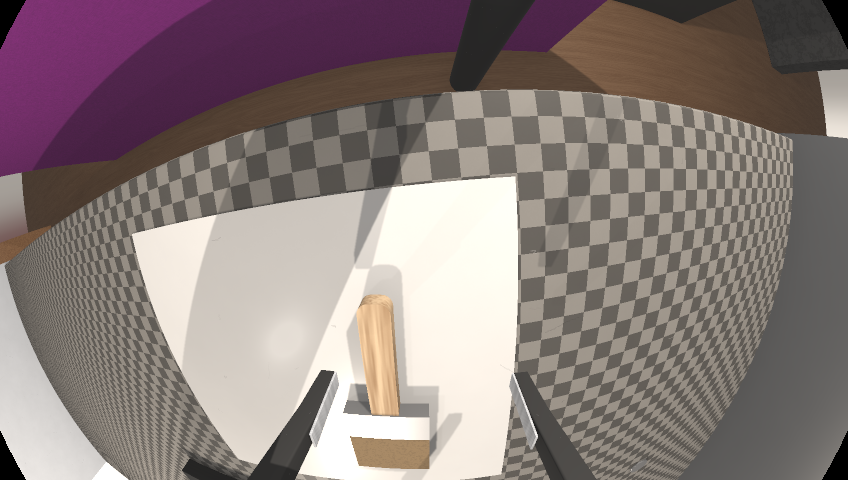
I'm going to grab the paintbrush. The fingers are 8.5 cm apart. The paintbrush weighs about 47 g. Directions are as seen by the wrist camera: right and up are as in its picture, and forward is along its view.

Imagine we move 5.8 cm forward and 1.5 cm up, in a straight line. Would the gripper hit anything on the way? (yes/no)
yes

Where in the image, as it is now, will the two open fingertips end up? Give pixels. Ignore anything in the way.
(361, 319) and (488, 321)

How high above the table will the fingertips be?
-2.5 cm

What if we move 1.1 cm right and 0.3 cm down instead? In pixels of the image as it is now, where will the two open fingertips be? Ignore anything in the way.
(360, 385) and (531, 383)

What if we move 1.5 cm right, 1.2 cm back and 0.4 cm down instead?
(363, 400) and (546, 395)

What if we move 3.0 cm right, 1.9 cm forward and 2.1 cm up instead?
(399, 329) and (553, 325)

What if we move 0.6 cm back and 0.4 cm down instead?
(336, 390) and (513, 391)

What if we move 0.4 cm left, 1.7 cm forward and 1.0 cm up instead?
(338, 347) and (496, 350)
